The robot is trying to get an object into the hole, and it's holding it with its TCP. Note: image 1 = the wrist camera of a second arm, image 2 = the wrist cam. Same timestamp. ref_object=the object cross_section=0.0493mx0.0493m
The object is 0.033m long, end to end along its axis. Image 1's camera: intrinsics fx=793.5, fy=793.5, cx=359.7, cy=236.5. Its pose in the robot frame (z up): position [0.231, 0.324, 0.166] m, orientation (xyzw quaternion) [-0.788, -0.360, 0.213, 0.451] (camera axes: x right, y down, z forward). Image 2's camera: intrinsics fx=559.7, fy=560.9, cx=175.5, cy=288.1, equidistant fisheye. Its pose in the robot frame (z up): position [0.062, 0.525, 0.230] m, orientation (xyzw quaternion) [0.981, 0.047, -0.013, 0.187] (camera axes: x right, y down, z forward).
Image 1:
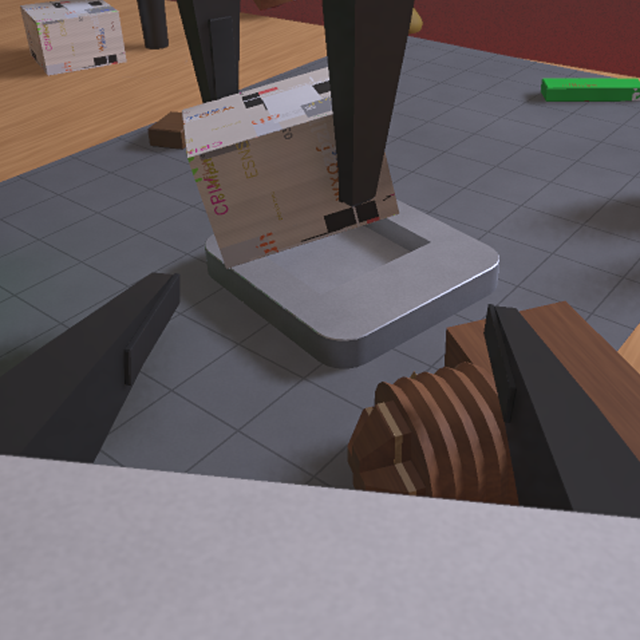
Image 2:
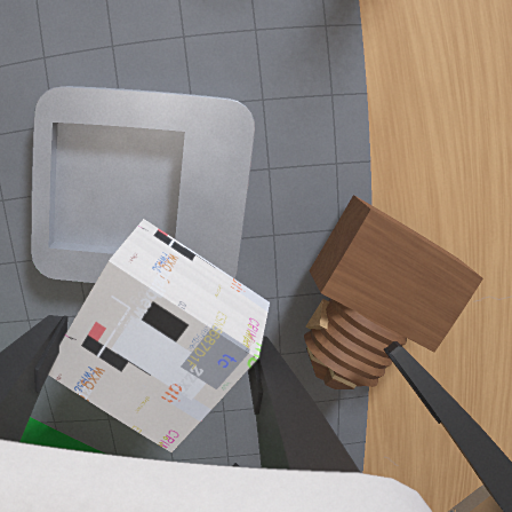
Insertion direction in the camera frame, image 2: [0.04, -0.37, 0.93]
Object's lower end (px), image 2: (170, 312)
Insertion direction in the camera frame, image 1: [0.01, 0.86, 0.50]

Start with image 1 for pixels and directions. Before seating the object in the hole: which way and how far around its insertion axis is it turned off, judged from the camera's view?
clockwise 27°

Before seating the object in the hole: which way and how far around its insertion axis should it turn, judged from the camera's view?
counterclockwise 27°
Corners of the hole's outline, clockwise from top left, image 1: (236, 236), (342, 194), (431, 242), (321, 294)

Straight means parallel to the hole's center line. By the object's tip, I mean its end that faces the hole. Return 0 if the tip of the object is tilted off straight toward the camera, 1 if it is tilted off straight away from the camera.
0

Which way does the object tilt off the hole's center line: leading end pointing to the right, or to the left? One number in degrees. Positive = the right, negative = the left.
12
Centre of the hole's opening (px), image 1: (333, 239)
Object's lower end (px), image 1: (299, 209)

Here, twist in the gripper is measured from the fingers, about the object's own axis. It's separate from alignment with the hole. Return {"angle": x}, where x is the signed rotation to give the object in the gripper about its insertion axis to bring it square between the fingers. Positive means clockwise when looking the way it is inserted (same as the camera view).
{"angle": -26}
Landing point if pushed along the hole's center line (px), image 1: (305, 304)

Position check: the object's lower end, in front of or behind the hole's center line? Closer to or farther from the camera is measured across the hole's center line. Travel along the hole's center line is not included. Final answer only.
In front

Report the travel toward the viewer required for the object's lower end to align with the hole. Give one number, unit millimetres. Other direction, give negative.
-41.1
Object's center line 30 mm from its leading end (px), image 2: (145, 361)
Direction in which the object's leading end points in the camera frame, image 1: [0.23, 0.87, 0.43]
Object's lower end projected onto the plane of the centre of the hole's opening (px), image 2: (174, 277)

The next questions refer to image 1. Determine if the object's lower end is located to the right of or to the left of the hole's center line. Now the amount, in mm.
Left, 10.5 mm
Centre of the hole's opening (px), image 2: (113, 191)
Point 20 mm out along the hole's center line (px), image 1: (331, 190)
